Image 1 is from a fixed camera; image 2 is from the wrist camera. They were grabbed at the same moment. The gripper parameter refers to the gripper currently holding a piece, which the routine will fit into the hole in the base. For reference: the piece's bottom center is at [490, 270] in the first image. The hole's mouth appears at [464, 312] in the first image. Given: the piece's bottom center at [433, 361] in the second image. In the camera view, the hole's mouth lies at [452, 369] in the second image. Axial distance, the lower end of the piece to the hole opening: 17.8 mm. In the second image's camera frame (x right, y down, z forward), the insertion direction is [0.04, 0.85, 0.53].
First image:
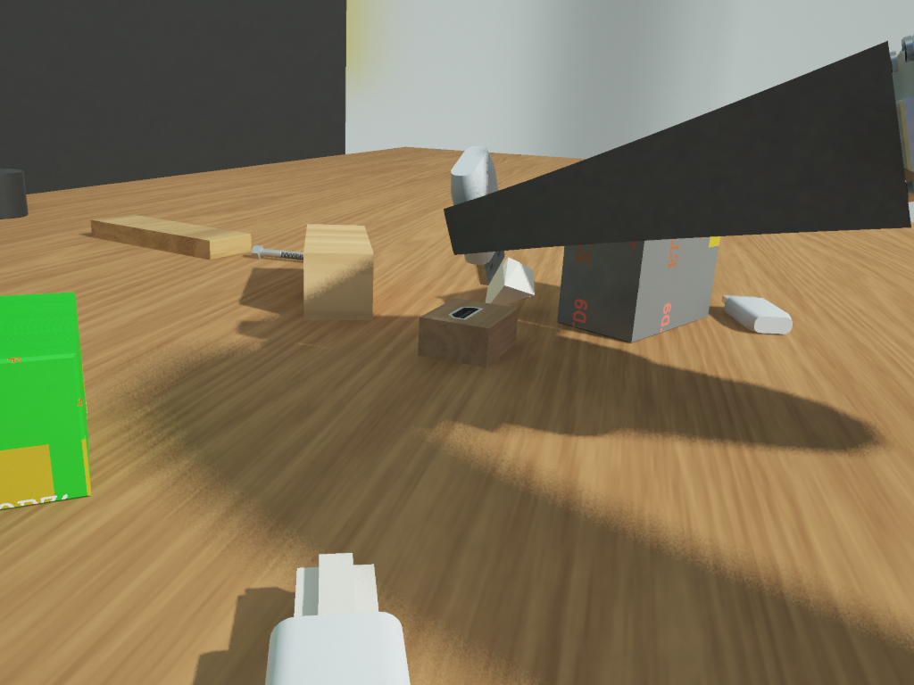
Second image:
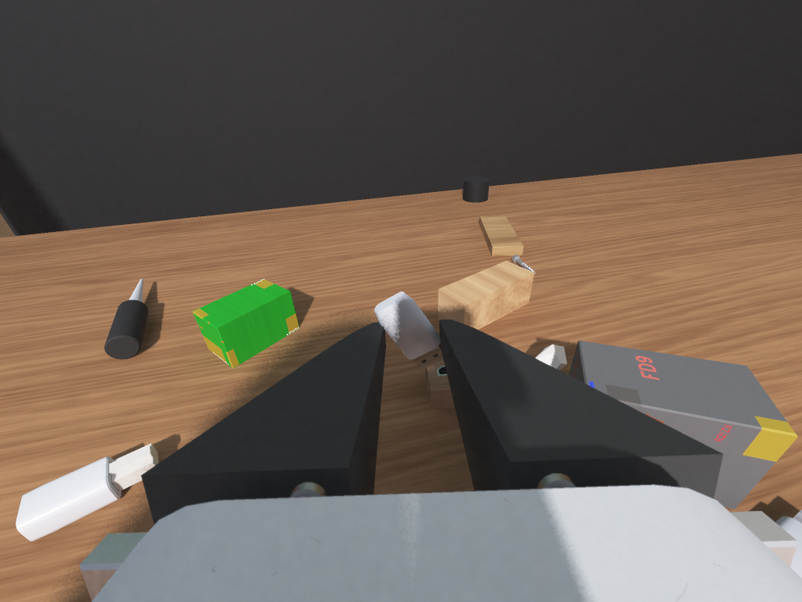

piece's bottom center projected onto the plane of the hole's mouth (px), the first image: [486, 326]
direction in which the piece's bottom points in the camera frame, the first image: [0.18, 0.71, 0.68]
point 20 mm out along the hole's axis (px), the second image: [454, 339]
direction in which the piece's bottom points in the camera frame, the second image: [0.53, 0.72, 0.44]
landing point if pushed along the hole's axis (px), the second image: [433, 388]

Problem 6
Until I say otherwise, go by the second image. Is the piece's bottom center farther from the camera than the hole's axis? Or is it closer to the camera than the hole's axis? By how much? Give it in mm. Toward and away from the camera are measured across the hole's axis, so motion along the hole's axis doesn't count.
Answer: closer, 14 mm

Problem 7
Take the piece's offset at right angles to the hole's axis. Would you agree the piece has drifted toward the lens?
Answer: Yes
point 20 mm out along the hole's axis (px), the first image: [468, 252]

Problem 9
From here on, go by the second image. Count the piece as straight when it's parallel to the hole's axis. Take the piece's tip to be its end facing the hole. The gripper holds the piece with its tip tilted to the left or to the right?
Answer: The tip is tilted to the right.

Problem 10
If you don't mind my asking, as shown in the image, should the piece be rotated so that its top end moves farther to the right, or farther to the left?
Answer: Its top end should move 29.4° farther to the right.

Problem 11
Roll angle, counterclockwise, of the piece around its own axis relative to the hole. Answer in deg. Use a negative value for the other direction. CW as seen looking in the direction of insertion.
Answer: -2.5

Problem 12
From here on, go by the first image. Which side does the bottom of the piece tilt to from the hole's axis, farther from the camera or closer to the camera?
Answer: farther

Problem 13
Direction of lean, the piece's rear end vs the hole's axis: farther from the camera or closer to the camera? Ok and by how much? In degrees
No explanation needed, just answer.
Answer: closer, 27.4 degrees

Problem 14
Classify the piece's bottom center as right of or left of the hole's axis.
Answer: right

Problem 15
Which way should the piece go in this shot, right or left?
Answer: It should go left.
